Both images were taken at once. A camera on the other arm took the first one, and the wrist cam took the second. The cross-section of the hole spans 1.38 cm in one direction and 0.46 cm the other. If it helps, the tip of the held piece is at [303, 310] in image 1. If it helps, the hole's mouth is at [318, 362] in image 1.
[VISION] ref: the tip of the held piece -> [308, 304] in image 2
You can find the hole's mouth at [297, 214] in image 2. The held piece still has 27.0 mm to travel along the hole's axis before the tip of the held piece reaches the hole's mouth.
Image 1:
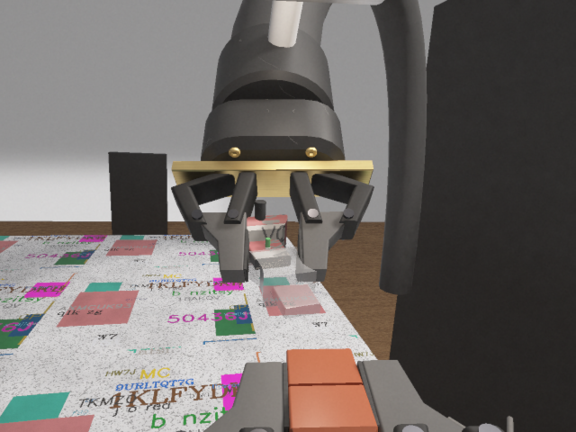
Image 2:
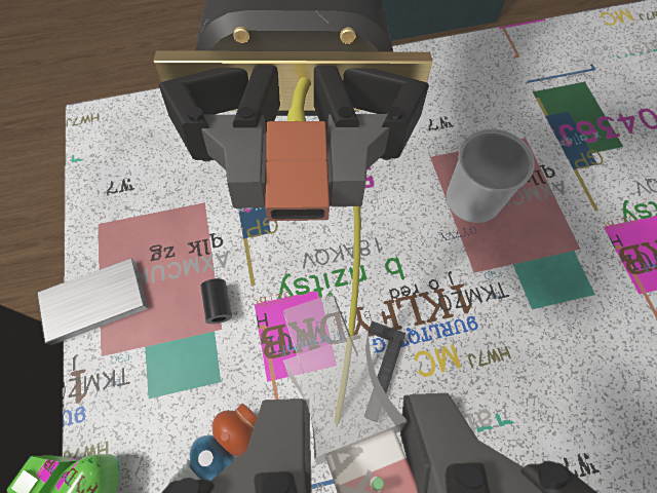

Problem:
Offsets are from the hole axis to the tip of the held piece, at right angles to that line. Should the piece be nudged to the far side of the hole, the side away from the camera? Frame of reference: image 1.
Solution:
Yes
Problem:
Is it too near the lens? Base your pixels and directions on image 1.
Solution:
Yes
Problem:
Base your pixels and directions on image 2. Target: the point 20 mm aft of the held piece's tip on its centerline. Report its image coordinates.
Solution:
[336, 379]
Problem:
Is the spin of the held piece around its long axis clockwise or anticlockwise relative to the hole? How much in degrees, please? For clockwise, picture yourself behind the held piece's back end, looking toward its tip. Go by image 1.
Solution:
2° anticlockwise
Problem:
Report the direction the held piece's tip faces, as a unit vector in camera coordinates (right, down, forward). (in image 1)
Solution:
[0.32, 0.36, -0.87]
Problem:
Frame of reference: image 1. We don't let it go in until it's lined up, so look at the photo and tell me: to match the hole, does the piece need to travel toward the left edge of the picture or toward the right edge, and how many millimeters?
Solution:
Toward the right edge, 2.1 mm
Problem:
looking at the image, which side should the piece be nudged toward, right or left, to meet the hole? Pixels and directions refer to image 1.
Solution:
right
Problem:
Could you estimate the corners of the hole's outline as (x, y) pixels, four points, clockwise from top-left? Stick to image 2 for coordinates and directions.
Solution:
[272, 210], [322, 210], [322, 217], [273, 218]
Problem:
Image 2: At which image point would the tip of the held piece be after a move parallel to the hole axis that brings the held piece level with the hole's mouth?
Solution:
[306, 210]
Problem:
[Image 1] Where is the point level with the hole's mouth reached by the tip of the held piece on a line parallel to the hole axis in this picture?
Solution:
[309, 355]
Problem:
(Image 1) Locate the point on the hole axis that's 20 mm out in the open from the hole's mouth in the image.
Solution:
[312, 327]
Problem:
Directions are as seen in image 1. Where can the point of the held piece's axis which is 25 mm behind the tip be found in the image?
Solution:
[280, 274]
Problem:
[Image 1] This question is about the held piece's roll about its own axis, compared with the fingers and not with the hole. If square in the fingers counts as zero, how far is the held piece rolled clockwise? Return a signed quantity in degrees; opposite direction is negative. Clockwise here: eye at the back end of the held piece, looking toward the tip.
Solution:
-3
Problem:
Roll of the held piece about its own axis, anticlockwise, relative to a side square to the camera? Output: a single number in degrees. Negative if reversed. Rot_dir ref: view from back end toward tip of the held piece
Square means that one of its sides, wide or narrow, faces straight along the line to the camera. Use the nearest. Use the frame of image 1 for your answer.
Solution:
30
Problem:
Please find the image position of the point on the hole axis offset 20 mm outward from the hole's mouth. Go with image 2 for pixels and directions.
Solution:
[298, 281]
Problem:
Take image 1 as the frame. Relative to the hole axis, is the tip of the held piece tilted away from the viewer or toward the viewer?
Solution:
away
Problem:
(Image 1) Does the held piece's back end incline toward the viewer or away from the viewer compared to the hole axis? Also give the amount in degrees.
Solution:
13° toward
